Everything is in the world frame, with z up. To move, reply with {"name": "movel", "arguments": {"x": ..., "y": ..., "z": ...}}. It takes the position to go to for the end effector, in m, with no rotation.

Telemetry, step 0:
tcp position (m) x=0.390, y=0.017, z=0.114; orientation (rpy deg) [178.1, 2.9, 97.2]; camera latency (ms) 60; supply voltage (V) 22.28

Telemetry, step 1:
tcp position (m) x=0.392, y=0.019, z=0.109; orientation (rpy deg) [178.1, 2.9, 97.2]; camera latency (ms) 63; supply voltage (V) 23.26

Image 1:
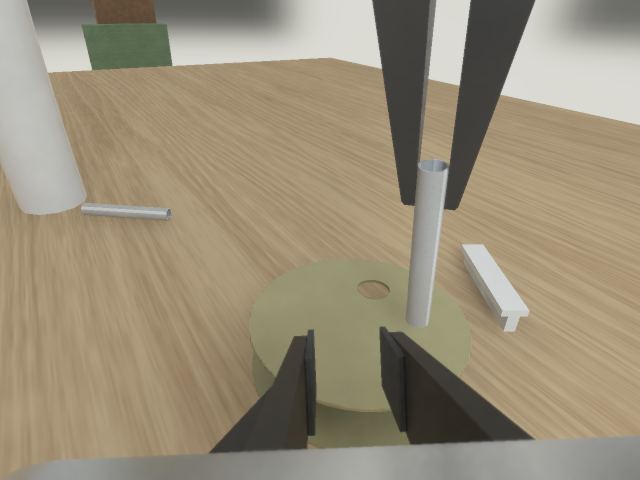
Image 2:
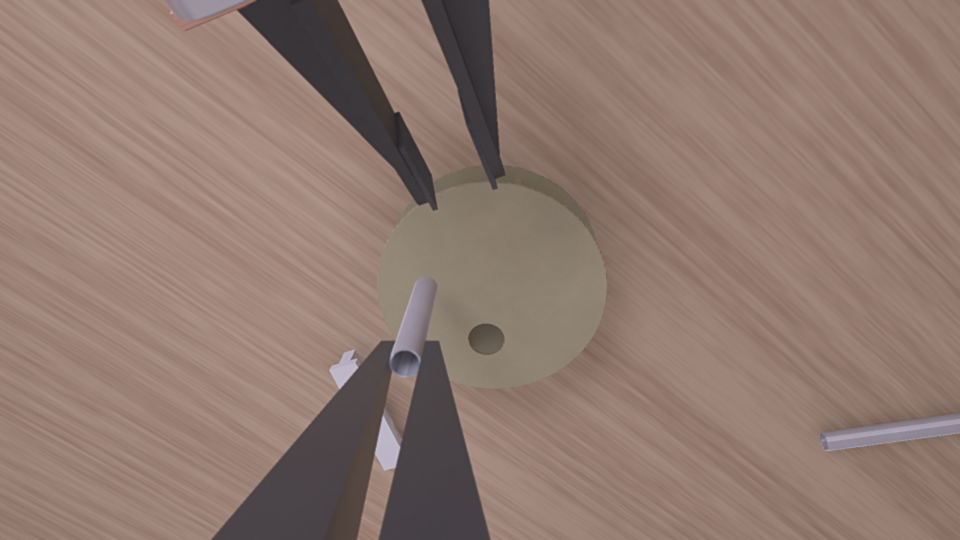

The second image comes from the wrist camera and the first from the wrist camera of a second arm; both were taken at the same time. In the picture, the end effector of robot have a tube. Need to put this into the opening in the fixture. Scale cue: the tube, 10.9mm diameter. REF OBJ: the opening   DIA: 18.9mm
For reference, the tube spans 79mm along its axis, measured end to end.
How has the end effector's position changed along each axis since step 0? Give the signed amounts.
x=0.002, y=0.002, z=-0.005

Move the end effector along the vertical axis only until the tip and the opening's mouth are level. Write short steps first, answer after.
Now at x=0.392, y=0.019, z=0.109
Move by x=0.000, y=0.000, z=-0.016
x: 0.392 + 0.000 = 0.392
y: 0.019 + 0.000 = 0.019
z: 0.109 - 0.016 = 0.093
=> {"name": "movel", "arguments": {"x": 0.392, "y": 0.019, "z": 0.093}}
